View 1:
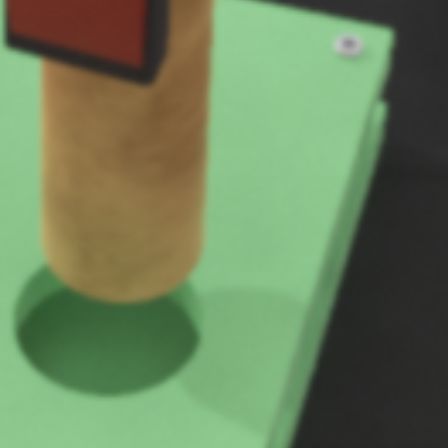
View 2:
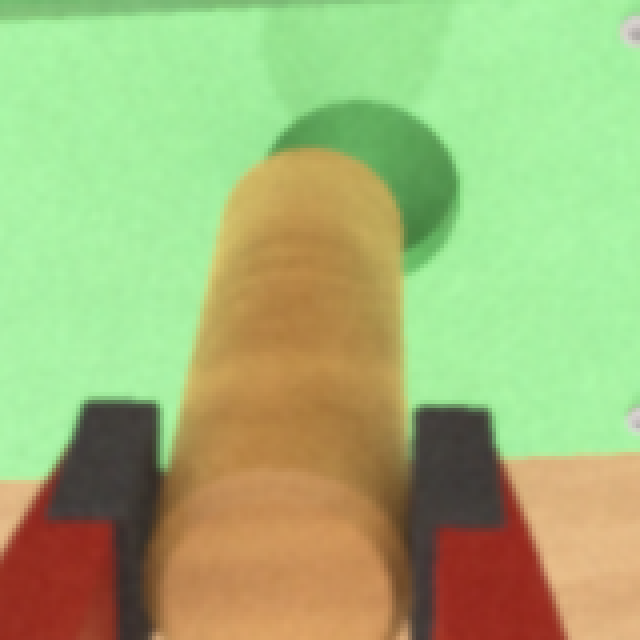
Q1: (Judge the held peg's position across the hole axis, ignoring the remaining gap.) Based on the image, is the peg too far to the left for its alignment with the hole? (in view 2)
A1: Yes
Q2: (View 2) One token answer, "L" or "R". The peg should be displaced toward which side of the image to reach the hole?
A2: R
